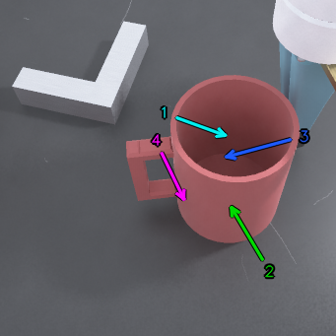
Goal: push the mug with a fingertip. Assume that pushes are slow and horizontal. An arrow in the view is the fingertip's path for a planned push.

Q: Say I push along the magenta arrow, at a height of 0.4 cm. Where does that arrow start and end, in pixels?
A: From (161, 153) to (183, 199)

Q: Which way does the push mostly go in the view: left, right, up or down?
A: down

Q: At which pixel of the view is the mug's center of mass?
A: (221, 170)

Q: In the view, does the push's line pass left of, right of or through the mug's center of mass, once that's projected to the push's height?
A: Left of it

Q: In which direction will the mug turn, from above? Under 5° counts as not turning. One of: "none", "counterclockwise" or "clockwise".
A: counterclockwise
